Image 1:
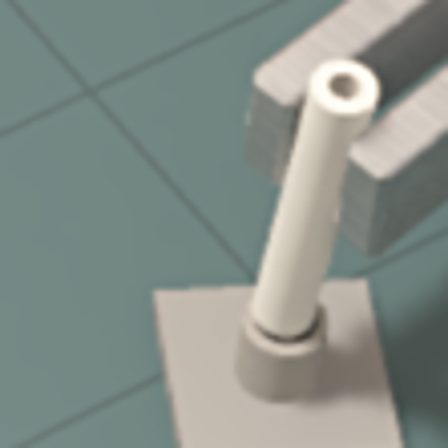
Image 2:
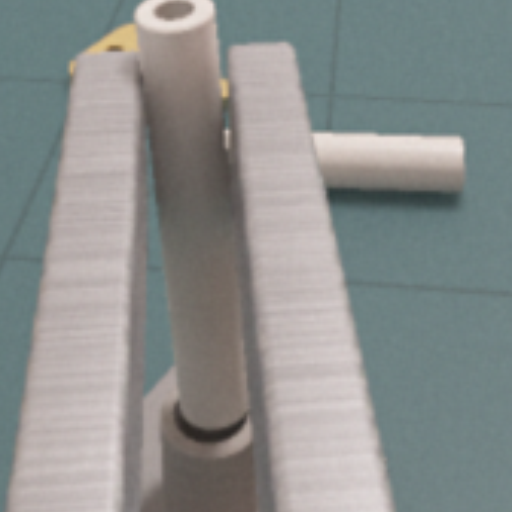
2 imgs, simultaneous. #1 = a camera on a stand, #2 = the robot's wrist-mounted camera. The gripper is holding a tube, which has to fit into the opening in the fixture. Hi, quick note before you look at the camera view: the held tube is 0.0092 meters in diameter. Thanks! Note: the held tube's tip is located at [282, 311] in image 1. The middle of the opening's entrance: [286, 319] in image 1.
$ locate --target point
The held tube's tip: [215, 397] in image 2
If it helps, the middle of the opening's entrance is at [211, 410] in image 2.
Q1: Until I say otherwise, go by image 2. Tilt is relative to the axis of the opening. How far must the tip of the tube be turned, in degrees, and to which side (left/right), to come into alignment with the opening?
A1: 4 degrees, left
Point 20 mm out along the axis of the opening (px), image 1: [301, 235]
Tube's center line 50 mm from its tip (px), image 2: [177, 42]
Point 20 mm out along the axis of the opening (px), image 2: [207, 275]
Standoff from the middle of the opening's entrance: 2 mm
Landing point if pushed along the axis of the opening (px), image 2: [215, 408]
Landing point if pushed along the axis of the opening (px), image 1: [281, 318]
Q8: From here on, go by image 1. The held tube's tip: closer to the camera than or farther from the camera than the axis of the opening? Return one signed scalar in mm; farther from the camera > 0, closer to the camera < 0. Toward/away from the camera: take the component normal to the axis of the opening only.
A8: 0
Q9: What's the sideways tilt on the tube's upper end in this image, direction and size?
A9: Right, 3°
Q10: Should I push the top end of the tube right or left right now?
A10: Left
